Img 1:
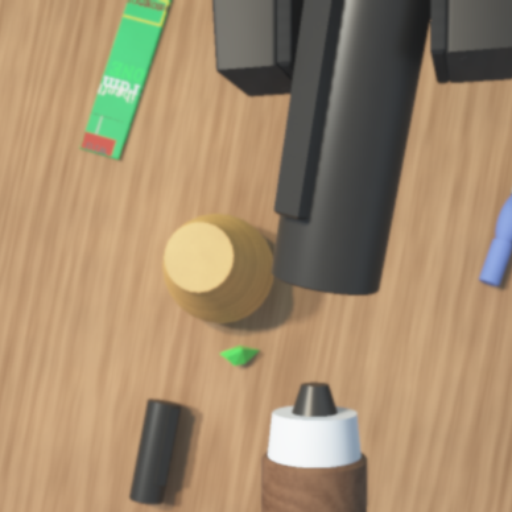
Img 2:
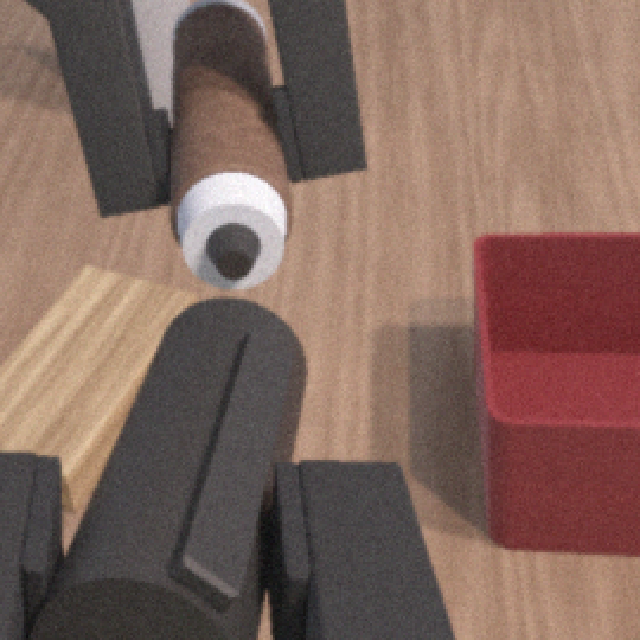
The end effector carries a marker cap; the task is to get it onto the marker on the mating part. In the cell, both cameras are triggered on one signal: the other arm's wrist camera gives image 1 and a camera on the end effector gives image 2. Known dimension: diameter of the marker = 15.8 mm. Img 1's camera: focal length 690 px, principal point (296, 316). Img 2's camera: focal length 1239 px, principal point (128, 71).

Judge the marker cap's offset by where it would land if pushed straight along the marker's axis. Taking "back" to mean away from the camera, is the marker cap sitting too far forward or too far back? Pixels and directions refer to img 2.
too far back
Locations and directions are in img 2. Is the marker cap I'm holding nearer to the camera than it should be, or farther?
It's farther than it should be.
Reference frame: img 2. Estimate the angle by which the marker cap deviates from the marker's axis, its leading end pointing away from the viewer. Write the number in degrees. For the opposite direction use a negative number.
9
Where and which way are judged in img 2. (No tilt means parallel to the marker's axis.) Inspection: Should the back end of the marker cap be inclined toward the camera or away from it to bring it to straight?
The back end should be inclined 9° away from the camera.
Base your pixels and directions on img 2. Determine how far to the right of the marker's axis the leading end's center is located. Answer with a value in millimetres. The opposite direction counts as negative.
-1
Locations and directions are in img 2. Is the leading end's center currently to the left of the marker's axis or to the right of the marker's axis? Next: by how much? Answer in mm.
1 mm left
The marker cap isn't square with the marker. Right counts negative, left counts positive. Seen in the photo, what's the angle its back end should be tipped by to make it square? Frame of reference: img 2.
-10°
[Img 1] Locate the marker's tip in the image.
(315, 384)
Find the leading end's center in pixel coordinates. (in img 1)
(324, 281)
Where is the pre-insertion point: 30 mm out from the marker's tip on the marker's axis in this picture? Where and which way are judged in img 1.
(316, 205)
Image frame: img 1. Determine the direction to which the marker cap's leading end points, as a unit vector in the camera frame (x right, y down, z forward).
[-0.15, 0.96, 0.24]
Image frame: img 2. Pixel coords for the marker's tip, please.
(234, 266)
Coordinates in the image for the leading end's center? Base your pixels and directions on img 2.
(232, 365)
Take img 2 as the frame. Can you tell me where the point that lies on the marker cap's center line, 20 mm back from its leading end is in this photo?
(204, 453)
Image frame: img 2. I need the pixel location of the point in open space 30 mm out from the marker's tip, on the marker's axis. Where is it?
(244, 411)
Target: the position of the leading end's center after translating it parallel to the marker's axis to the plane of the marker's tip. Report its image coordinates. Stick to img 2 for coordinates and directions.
(227, 286)
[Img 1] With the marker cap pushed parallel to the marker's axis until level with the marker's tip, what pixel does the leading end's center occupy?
(324, 381)
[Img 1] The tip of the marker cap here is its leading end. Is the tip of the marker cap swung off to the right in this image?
No.
